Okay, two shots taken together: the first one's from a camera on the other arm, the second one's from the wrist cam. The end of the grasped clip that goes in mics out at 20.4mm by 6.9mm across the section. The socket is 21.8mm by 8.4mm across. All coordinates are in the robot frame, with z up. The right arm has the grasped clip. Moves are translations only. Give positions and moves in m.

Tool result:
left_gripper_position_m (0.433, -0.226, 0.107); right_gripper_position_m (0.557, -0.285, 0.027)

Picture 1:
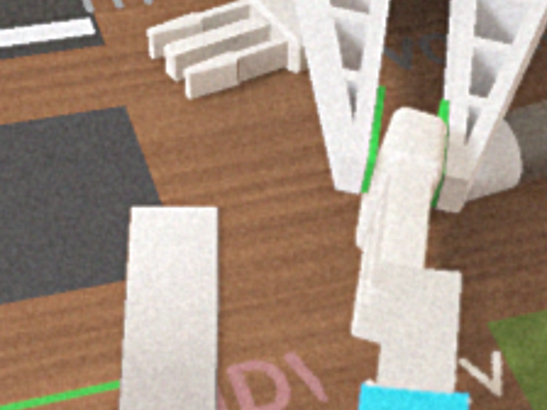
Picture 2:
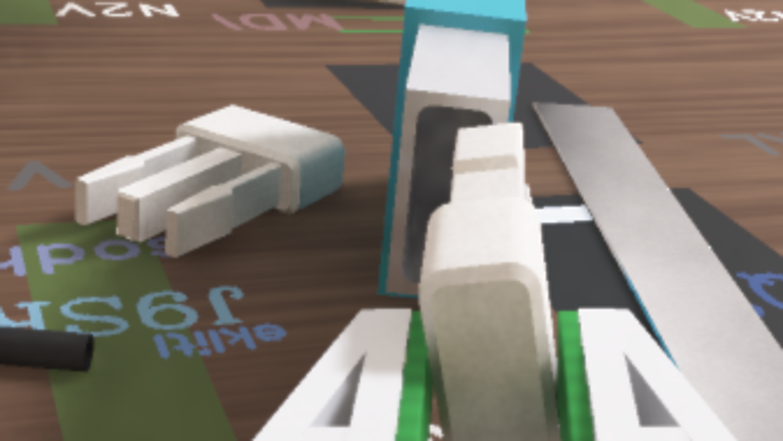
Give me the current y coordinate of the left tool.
-0.226 m

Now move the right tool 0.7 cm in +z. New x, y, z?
(0.557, -0.285, 0.034)
